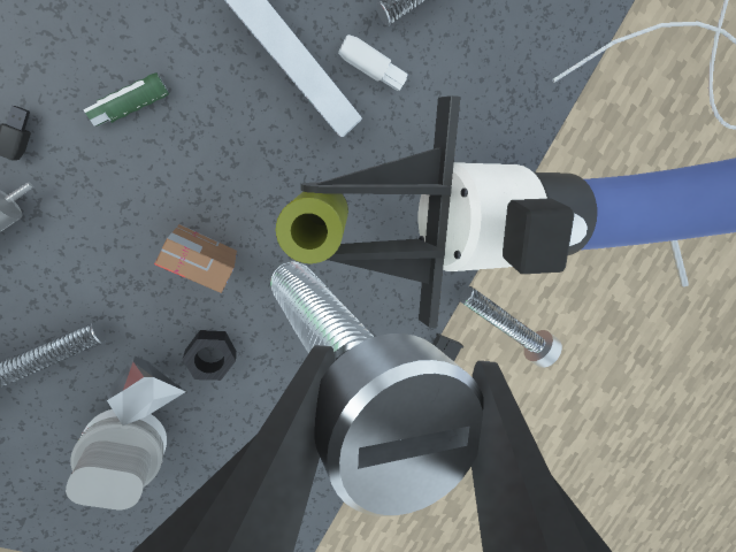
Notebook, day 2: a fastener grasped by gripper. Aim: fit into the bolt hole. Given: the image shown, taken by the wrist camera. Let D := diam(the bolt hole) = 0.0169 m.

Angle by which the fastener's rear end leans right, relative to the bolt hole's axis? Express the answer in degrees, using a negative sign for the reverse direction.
21
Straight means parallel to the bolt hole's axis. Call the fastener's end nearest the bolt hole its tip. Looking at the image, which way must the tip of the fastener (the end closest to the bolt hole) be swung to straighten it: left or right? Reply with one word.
right
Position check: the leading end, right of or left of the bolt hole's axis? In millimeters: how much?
1.2 mm left
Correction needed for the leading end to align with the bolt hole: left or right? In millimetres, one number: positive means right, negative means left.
1.2
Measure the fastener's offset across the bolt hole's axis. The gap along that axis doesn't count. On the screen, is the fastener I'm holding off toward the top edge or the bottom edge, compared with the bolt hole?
bottom
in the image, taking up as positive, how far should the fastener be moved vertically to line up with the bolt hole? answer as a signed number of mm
+9.5 mm
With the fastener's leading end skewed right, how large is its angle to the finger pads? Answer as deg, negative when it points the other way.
-27
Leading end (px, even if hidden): (291, 281)
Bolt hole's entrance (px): (309, 231)
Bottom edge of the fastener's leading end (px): (292, 300)
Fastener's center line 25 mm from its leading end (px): (307, 303)
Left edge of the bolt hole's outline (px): (290, 231)
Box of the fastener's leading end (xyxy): [272, 262, 310, 300]
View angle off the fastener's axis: 20°
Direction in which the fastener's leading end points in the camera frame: [-0.36, -0.27, 0.90]
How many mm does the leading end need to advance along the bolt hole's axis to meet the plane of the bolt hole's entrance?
Can't tell exactly when looking along the axis: about 33 to 56 mm. A look from the side would settle it.
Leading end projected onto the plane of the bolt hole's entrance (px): (307, 251)
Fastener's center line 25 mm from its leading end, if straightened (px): (279, 305)
